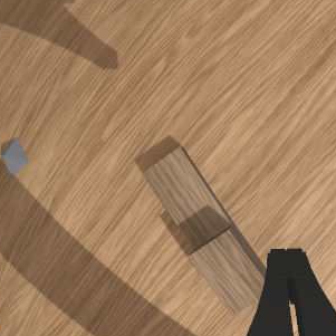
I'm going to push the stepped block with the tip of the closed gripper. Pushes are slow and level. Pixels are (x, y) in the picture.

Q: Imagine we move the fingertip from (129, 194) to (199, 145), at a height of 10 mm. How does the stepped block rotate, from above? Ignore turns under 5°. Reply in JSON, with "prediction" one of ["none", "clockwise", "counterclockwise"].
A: {"prediction": "clockwise"}
